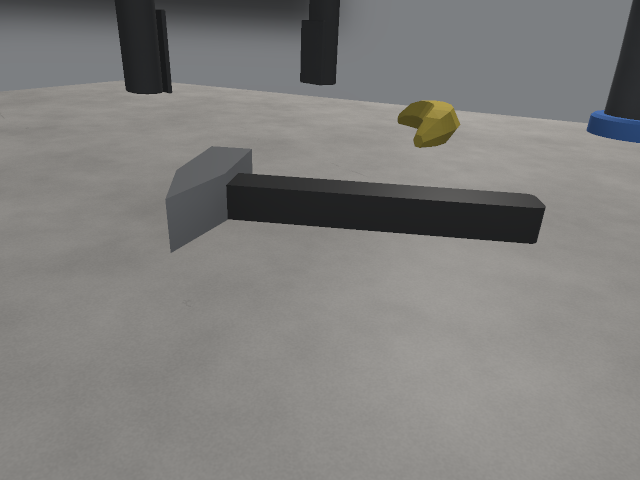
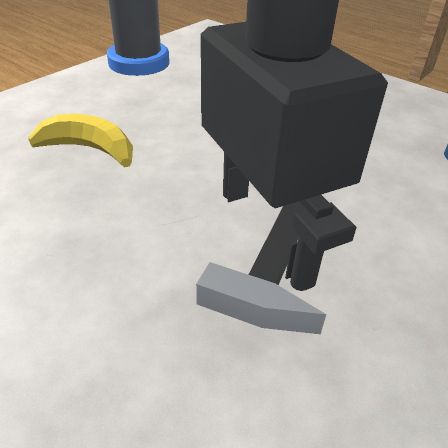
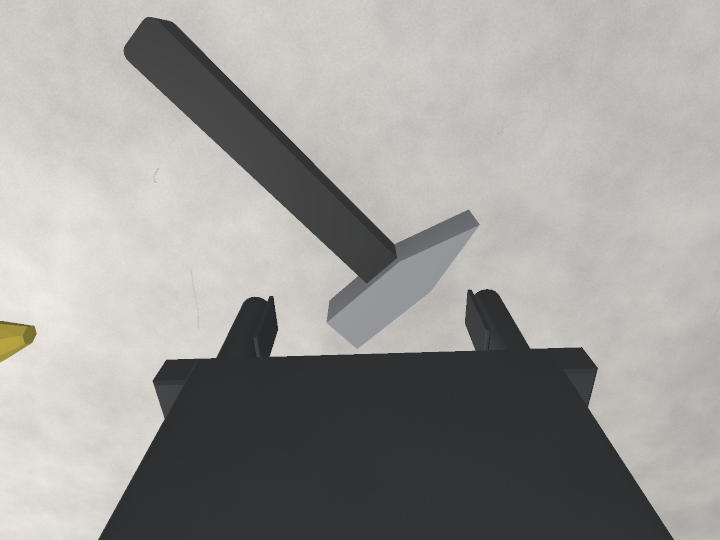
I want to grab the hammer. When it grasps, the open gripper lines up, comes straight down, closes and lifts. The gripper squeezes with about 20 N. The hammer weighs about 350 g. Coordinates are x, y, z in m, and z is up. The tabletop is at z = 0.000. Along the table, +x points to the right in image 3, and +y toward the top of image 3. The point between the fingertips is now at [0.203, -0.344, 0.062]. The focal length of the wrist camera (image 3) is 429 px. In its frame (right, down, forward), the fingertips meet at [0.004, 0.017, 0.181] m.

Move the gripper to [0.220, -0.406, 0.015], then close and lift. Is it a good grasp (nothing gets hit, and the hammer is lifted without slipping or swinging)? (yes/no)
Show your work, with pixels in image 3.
Open fingertips: [329, 360] and [466, 356]
Their height above the table: 0.015 m
Way in: clear.
Between the pads: nothing. They close 0.006 m to the side of it.
Answer: no

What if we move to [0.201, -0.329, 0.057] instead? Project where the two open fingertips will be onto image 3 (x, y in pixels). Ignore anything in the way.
[270, 275] and [463, 269]

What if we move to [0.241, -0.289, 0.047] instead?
[368, 173] and [571, 165]

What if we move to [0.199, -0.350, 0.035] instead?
[279, 293] and [444, 288]
